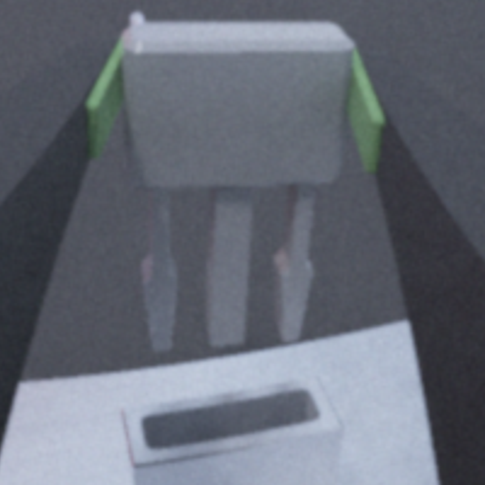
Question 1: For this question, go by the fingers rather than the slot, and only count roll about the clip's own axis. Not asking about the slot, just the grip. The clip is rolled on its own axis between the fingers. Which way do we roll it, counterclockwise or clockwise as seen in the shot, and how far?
Clockwise, 10°
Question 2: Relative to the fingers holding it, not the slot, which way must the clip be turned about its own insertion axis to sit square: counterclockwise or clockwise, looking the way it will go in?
Clockwise
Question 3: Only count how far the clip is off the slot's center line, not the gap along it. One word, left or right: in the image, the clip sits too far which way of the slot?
left
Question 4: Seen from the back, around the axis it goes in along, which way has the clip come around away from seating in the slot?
Clockwise
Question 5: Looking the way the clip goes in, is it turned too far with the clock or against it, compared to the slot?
With it
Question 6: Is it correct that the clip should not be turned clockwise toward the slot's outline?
Yes
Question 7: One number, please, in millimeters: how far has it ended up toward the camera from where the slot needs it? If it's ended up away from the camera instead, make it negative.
-13 mm
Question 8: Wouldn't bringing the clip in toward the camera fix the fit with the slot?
Yes
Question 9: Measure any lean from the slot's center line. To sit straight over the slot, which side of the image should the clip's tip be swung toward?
Right
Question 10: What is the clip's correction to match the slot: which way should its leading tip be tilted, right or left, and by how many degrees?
Right, 3 degrees
